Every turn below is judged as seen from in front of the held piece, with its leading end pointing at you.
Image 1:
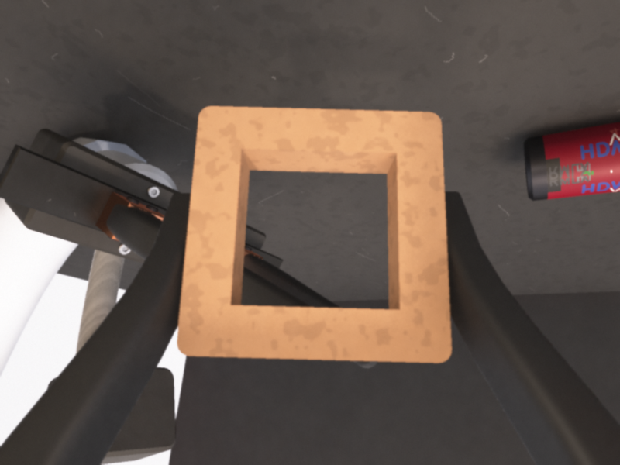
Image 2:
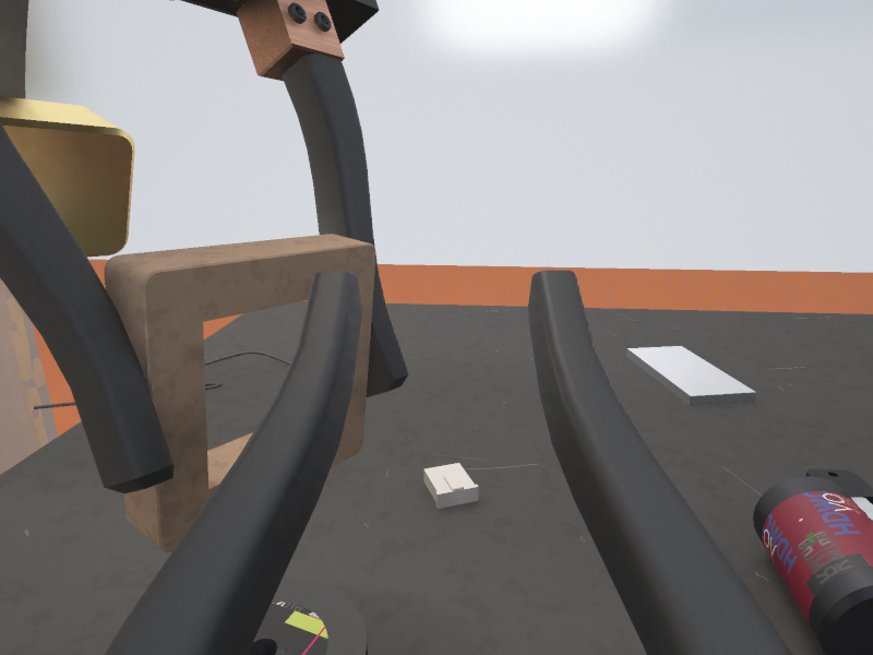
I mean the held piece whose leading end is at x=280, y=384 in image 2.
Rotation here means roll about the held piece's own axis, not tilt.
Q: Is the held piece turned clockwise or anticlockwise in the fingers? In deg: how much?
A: anticlockwise, 2 degrees

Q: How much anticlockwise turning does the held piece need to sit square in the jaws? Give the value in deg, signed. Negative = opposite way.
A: -2
